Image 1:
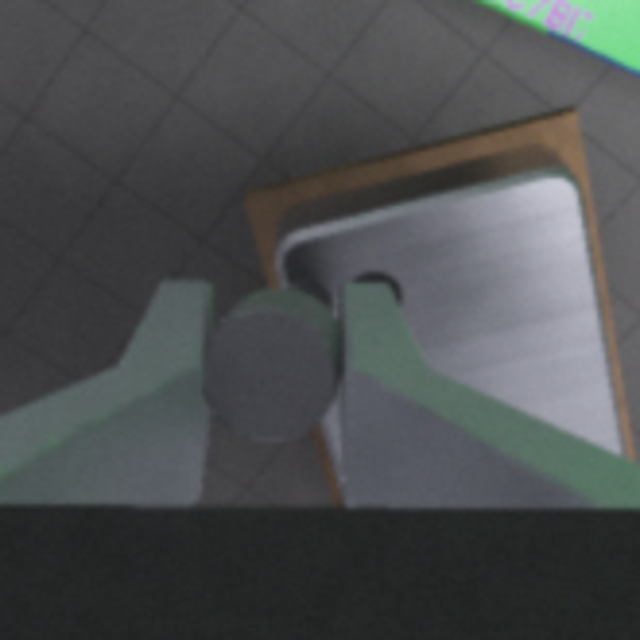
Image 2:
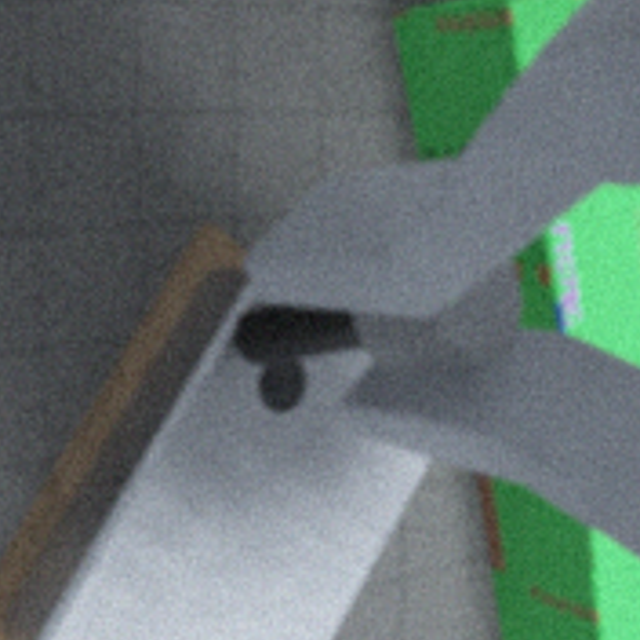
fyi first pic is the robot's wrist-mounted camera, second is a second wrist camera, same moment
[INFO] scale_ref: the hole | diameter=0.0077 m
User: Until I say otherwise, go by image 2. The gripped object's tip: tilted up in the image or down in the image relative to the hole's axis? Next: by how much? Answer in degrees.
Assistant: down, 14°
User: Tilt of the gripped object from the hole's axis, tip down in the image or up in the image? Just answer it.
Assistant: down
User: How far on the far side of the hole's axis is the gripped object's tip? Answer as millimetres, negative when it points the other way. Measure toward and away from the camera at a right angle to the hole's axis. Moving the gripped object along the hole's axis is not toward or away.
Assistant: -7
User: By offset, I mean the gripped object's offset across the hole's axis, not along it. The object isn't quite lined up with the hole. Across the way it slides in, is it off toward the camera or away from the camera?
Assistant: toward
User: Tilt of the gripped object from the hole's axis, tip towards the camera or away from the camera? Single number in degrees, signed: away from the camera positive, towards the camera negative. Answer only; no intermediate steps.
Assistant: -1
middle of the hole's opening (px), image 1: [373, 298]
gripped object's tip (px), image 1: [306, 307]
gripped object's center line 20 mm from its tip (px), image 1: [288, 340]
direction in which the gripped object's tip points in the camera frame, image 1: [0.12, -0.22, 0.97]
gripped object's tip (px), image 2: [257, 336]
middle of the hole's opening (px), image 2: [283, 383]
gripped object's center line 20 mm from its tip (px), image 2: [364, 314]
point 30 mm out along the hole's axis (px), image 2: [434, 425]
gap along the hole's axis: 3 mm
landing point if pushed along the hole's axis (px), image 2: [245, 333]
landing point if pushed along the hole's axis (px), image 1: [306, 299]
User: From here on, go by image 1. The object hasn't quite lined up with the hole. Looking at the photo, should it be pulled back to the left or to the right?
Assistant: It should be pulled back to the right.
